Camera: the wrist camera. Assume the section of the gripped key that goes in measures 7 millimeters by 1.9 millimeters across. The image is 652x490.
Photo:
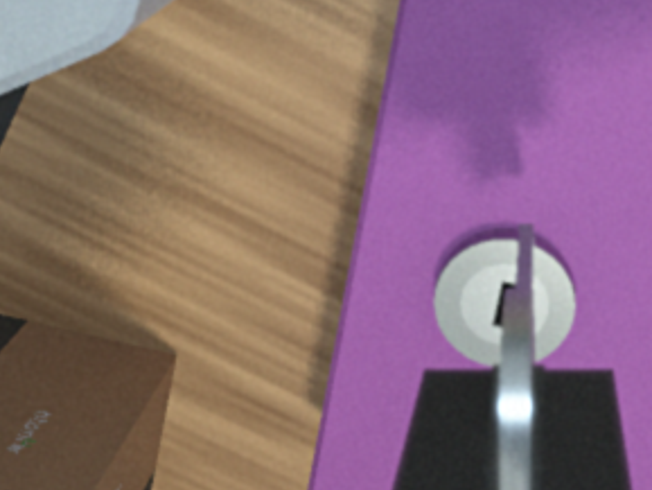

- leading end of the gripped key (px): (527, 237)
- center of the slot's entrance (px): (504, 304)
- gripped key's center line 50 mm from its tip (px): (515, 469)
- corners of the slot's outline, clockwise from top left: (502, 280), (517, 283), (506, 328), (492, 325)
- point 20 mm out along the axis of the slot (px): (496, 378)
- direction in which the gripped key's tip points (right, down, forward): [0.01, -0.26, 0.97]
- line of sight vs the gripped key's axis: 25°
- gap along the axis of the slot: 0.0113 m
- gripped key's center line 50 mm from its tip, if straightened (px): (507, 465)
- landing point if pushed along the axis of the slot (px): (530, 204)
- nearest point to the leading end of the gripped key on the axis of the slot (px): (500, 344)
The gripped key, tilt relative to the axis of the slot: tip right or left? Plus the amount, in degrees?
left, 1°
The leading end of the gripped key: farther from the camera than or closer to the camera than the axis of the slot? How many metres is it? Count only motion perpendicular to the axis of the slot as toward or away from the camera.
closer, 0.0163 m
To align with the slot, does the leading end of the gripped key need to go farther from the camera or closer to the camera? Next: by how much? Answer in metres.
farther, 0.0163 m
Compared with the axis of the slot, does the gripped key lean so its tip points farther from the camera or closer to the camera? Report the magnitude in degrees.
0°
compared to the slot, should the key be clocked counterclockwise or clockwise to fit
clockwise
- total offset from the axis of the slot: 0.0165 m
